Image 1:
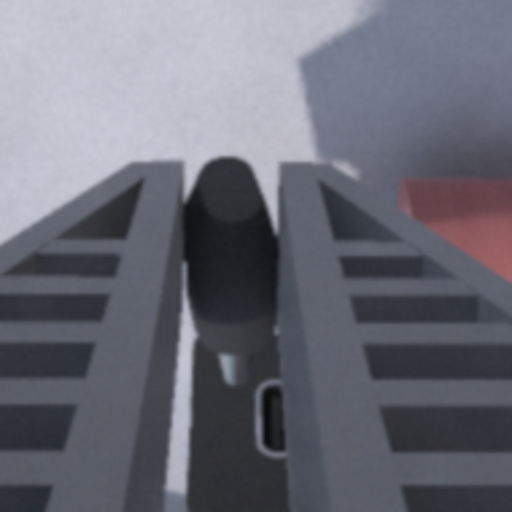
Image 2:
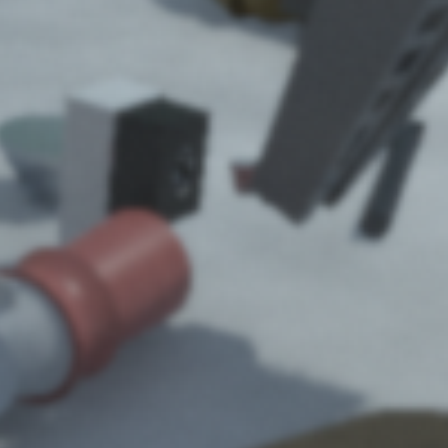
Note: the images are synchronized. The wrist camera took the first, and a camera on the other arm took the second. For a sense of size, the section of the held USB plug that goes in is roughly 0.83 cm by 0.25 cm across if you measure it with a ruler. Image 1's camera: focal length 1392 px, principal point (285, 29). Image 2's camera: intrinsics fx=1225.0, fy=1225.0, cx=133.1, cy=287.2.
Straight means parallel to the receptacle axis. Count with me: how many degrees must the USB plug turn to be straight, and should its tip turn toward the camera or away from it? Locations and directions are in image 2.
5 degrees, toward the camera.

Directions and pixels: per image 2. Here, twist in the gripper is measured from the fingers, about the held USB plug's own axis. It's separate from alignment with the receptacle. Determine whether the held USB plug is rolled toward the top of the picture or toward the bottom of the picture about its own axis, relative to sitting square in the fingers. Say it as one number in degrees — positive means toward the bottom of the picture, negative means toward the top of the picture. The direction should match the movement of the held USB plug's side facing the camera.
14

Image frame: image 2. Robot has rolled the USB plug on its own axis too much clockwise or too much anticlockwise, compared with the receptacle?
anticlockwise

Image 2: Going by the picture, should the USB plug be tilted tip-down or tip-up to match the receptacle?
tip-up

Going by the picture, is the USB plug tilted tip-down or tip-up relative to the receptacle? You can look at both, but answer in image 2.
tip-down

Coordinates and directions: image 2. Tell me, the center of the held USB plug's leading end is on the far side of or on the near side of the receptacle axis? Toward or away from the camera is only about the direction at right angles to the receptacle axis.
Far side
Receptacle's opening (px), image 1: (276, 417)
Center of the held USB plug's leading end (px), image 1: (231, 348)
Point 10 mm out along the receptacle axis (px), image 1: (279, 341)
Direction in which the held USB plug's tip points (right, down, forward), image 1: [-0.02, 0.70, 0.71]
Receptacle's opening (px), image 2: (183, 171)
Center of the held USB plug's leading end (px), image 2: (233, 177)
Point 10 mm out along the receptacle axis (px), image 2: (224, 185)
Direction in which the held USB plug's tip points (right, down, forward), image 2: [-0.79, -0.09, 0.60]
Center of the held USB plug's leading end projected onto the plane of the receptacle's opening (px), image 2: (196, 165)
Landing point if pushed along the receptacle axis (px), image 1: (230, 419)

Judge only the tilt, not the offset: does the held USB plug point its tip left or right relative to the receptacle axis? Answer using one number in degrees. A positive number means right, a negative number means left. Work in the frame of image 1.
0

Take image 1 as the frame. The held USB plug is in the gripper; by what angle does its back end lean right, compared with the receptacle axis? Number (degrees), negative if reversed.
0
